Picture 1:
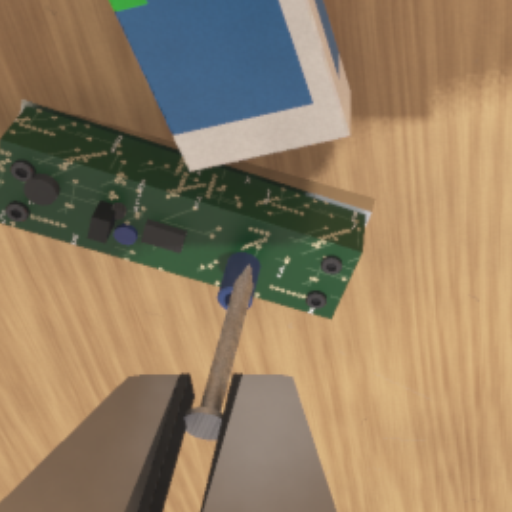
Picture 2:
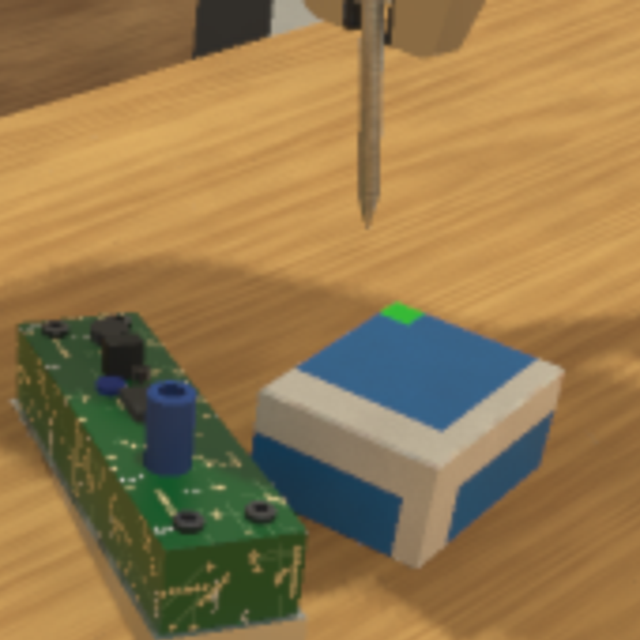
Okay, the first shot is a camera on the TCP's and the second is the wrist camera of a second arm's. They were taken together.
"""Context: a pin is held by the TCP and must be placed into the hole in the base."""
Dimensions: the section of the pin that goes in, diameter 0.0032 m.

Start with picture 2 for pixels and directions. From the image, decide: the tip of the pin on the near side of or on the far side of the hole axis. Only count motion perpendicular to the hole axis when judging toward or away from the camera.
Far side

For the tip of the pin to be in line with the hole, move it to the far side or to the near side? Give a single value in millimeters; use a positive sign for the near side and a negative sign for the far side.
13

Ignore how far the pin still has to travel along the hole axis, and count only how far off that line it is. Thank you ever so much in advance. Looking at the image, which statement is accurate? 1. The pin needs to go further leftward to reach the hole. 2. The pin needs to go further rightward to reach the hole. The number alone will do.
1

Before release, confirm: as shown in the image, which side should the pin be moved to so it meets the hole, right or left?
Left

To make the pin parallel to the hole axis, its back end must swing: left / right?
Right

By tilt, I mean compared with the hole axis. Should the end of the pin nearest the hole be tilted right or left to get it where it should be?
left

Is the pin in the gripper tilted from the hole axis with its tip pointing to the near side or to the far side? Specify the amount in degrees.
Far side, 2.6°

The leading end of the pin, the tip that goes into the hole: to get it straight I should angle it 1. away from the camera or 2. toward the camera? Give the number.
2
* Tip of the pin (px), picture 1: (249, 265)
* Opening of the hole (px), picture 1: (234, 300)
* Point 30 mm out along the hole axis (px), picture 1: (205, 408)
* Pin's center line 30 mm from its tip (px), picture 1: (210, 410)
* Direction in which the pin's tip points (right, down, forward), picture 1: [0.06, -0.68, 0.73]
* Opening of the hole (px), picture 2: (172, 391)
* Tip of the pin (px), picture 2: (367, 229)
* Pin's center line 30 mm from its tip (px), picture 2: (372, 9)
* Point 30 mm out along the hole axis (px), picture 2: (183, 187)
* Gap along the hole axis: 22 mm
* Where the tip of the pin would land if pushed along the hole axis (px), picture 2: (349, 368)
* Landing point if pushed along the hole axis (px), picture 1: (267, 195)

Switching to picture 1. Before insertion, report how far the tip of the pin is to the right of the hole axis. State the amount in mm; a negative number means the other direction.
1
